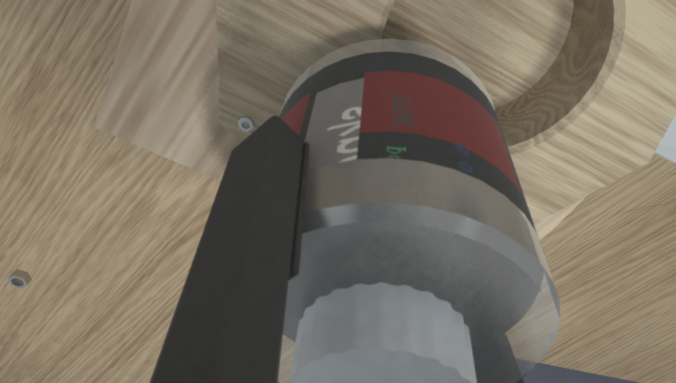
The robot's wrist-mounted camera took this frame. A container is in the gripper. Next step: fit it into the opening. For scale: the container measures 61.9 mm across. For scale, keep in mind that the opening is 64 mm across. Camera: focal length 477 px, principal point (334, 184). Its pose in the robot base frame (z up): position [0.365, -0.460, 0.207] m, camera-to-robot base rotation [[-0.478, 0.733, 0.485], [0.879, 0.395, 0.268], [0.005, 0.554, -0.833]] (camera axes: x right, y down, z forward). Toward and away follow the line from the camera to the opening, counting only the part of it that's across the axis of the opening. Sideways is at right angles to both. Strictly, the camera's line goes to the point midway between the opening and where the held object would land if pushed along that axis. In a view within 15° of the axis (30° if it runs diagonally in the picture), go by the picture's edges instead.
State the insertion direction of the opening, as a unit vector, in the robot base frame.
[0.00, 0.00, -1.00]

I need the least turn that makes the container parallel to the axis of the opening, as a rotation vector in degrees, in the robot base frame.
[-2, -7, 0]

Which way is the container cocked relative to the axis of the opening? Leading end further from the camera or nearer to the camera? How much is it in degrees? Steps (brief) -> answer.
Leading end at (385, 139)
50 mm back along its center line: (383, 272)
If it were straight, that would be at (408, 257)
The difference has a component of 6.1 px further from the camera
At about 3.76 px/mm, that's 6.1 / 3.76 = 1.6 mm
Its rear end leans asin(1.6 / 50) = 2° that way, so its leading end points nearer to the camera
Answer: nearer, 2°

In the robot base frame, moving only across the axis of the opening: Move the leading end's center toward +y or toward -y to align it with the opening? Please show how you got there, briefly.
Move to the right ≈ 37.4 mm, along [-0.85, 0.53, 0.00]
Move further from the camera ≈ -5.0 mm, along [0.53, 0.85, 0.00]
y: 37.4 × 0.53 + -5.0 × 0.85 = 15.6 mm
Answer: +y

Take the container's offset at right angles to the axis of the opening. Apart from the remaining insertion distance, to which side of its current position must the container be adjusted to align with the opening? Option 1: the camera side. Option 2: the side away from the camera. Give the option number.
1

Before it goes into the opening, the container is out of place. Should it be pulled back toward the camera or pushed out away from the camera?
Pulled back

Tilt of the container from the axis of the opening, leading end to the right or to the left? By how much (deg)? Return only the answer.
right, 7°

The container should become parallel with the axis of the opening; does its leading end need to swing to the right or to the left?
left

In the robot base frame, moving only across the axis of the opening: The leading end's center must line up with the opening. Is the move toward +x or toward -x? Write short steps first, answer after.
Move to the right ≈ 37.4 mm, along [-0.85, 0.53, 0.00]
Move further from the camera ≈ -5.0 mm, along [0.53, 0.85, 0.00]
x: 37.4 × -0.85 + -5.0 × 0.53 = -34.4 mm
Answer: -x

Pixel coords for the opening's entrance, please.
(496, 54)

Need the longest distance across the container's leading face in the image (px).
202 px

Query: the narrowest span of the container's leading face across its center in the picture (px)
169 px

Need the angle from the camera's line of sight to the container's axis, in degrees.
33°

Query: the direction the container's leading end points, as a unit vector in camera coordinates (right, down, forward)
[0.09, -0.62, 0.78]

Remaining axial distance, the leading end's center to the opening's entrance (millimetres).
7.5 mm

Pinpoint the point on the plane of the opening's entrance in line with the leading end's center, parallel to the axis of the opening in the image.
(382, 127)
